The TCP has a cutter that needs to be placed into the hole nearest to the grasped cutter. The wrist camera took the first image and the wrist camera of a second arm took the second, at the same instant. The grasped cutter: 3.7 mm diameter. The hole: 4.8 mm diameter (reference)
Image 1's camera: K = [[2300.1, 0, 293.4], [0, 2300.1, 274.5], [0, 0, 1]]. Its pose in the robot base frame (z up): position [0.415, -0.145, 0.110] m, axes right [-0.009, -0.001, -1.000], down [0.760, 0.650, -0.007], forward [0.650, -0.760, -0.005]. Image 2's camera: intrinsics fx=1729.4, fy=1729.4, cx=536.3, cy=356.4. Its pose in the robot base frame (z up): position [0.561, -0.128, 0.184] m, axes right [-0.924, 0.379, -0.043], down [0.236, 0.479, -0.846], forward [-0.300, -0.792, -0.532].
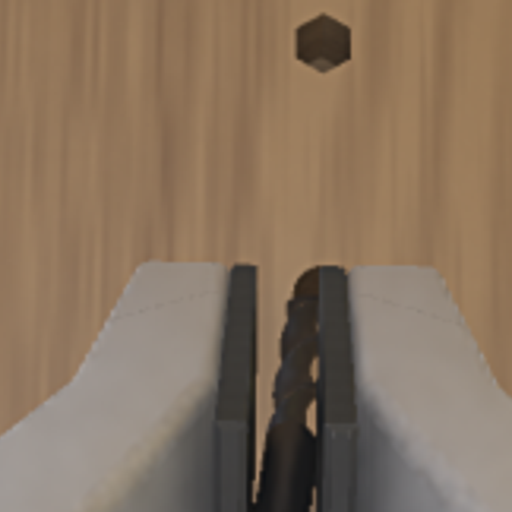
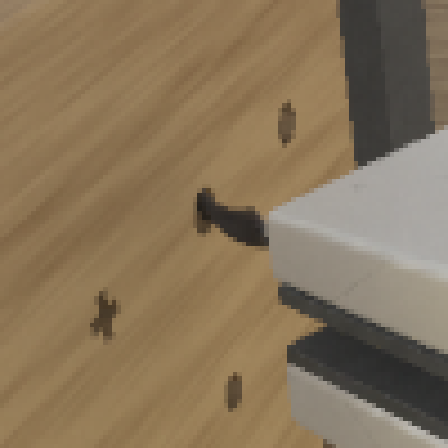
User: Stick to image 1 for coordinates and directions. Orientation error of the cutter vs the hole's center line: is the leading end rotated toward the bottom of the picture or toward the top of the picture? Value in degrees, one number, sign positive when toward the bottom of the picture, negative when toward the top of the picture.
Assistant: -30.7

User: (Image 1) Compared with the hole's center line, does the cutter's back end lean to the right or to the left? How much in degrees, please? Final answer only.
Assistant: left, 3.1°

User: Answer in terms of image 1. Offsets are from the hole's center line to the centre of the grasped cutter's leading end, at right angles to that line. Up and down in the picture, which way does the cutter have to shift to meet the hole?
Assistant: Up
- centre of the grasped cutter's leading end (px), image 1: [308, 304]
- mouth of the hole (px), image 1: [322, 294]
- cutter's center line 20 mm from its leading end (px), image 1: [296, 399]
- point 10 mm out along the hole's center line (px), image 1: [325, 270]
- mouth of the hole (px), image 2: [204, 210]
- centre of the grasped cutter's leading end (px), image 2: [204, 205]
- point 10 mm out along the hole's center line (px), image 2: [297, 219]
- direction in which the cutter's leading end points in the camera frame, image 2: [-0.68, -0.32, 0.66]
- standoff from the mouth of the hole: 0.6 mm
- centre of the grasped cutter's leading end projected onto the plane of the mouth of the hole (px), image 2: [199, 205]
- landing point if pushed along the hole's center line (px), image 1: [308, 306]
